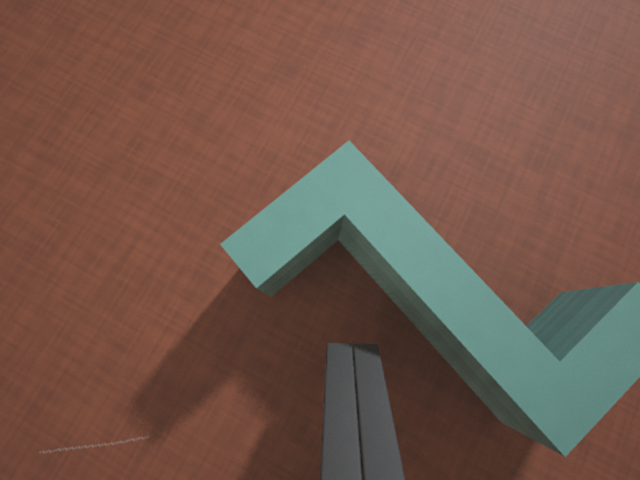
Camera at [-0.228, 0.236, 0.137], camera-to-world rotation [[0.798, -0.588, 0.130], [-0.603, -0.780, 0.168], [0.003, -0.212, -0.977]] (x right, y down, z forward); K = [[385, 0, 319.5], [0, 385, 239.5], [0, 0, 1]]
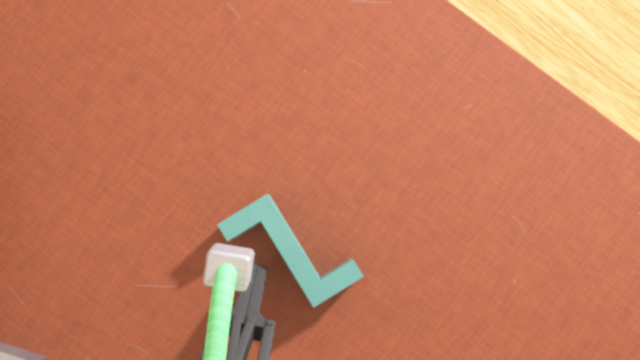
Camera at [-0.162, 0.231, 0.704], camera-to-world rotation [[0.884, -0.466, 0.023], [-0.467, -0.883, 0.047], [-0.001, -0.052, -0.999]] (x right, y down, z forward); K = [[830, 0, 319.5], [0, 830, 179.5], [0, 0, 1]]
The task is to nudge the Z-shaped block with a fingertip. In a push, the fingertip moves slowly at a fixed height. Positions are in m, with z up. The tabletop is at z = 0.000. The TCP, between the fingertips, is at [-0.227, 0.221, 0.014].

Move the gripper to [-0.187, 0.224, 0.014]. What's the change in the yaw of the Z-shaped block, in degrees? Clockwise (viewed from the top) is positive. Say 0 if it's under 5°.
0
